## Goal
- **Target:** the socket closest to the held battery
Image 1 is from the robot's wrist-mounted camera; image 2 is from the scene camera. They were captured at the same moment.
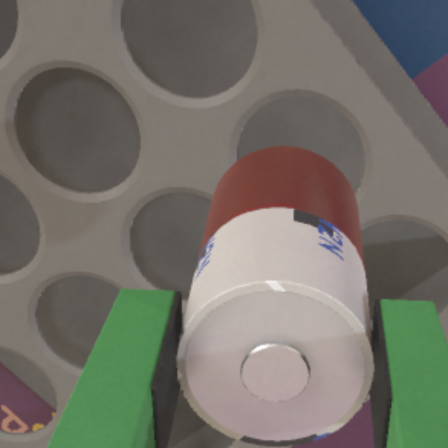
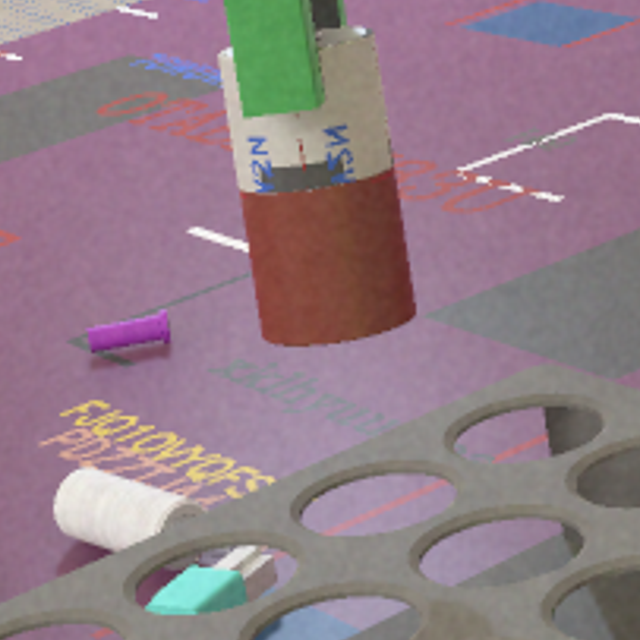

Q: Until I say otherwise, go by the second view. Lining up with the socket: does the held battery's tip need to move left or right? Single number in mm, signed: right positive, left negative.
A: 1.6
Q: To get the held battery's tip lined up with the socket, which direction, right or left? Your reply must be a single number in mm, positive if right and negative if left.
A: 1.6
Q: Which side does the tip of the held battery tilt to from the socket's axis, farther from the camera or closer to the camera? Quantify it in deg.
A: closer, 6 degrees
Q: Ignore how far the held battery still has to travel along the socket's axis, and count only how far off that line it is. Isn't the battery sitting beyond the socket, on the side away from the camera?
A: Yes
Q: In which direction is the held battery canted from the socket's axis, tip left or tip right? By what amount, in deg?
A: left, 1 degree
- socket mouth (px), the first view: [300, 162]
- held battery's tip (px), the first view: [284, 217]
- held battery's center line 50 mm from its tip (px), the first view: [277, 335]
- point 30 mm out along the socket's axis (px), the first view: [284, 208]
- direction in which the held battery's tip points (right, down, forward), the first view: [-0.02, -0.56, 0.83]
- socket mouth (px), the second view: [377, 496]
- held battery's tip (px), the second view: [339, 325]
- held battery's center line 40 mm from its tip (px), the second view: [311, 139]
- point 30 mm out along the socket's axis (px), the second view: [354, 365]
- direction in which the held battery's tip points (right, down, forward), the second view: [0.15, 0.99, 0.09]
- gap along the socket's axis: 38.6 mm
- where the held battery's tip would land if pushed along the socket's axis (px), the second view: [369, 495]
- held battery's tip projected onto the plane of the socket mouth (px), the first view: [305, 156]
